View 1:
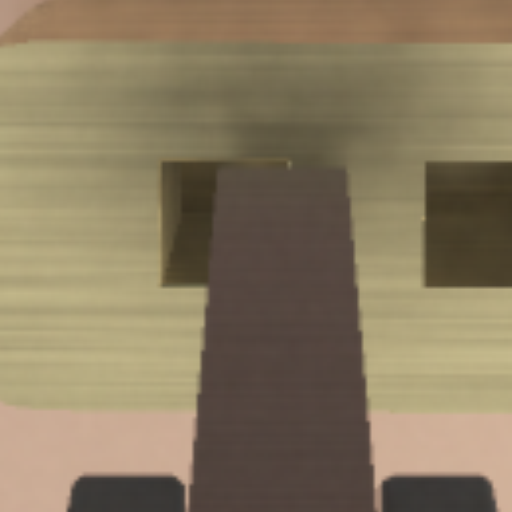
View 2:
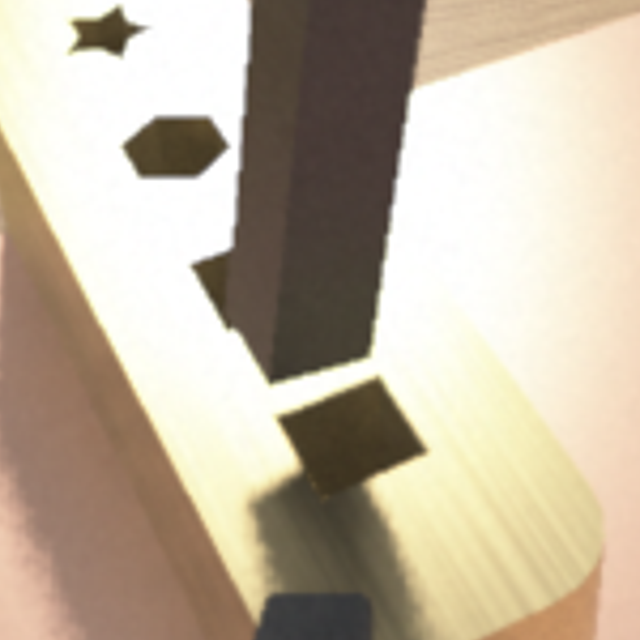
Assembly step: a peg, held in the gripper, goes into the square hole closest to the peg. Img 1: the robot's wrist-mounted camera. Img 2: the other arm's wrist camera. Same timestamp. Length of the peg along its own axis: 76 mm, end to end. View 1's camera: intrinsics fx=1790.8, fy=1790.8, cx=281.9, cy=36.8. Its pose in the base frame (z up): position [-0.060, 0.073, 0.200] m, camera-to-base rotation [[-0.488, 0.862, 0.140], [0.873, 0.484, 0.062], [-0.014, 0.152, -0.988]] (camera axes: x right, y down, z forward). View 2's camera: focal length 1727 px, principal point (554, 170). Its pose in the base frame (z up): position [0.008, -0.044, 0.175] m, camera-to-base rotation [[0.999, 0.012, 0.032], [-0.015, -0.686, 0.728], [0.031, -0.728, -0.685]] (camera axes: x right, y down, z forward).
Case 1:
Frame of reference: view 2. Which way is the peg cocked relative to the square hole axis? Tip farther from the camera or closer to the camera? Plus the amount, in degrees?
Closer, 4 degrees

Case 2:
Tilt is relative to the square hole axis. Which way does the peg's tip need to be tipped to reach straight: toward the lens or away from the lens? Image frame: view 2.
Away from the lens, by 4°.

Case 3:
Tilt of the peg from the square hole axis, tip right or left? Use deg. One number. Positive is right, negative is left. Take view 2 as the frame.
-9

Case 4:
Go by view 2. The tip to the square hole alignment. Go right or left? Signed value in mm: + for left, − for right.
-5.4

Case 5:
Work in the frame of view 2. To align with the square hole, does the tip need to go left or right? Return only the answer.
Right

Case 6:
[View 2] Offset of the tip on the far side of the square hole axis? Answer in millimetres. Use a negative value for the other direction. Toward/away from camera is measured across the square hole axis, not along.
5.3

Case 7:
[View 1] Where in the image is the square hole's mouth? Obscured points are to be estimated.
(223, 224)

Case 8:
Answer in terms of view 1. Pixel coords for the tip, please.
(282, 226)

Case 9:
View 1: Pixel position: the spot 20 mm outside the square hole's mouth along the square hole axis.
(214, 274)

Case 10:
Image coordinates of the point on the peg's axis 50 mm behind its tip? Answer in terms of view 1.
(282, 491)

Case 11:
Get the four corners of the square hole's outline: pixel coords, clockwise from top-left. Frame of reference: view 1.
(160, 162), (286, 162), (286, 285), (161, 284)

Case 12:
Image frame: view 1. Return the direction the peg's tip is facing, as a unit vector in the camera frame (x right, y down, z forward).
[0.00, -0.32, 0.95]

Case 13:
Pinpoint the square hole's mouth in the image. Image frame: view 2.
(351, 433)

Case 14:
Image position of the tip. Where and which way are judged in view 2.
(297, 338)

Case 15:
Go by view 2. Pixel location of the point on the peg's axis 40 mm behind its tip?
(328, 68)

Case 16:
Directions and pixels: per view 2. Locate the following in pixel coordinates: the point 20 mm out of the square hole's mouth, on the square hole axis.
(342, 326)

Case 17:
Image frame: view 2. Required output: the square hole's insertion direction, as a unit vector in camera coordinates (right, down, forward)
[-0.03, 0.73, 0.69]

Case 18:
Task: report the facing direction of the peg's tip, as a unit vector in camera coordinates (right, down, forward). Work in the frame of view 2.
[-0.17, 0.78, 0.60]

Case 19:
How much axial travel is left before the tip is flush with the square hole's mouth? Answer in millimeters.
12.9 mm

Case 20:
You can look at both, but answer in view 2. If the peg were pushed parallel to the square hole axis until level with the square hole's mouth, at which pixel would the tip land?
(305, 405)

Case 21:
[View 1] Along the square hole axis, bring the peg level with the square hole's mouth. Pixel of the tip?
(284, 196)

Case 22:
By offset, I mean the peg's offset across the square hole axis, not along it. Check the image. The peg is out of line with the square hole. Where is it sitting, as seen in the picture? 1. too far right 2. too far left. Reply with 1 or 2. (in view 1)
1
